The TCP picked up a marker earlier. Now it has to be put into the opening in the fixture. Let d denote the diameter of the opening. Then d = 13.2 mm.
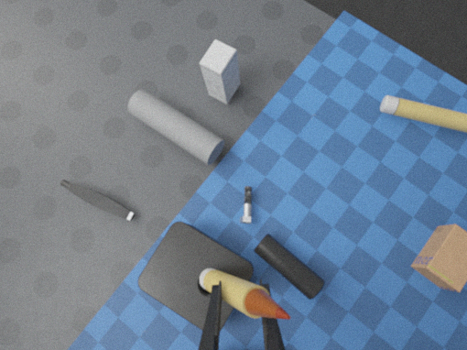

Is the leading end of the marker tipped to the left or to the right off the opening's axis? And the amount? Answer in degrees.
25 deg left
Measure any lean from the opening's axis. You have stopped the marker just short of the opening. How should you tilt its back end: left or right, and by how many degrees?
Left, 25°
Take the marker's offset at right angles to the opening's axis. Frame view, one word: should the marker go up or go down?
down
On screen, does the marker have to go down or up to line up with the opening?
Down
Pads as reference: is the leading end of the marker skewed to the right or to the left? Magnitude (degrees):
22 deg left
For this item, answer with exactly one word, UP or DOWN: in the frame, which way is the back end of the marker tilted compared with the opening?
DOWN
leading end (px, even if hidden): (209, 278)
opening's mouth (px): (210, 283)
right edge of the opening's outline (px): (220, 283)
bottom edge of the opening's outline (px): (209, 295)
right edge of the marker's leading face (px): (217, 278)
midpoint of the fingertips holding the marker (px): (240, 289)
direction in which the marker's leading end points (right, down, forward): [-0.38, 0.14, 0.91]
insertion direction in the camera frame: [0.04, 0.21, 0.98]
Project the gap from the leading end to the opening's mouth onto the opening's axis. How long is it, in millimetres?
Hard to tell when looking along the axis: about 0 to 11 mm. A look from the side would settle it.
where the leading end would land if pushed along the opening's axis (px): (209, 278)
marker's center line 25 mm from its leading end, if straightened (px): (202, 282)
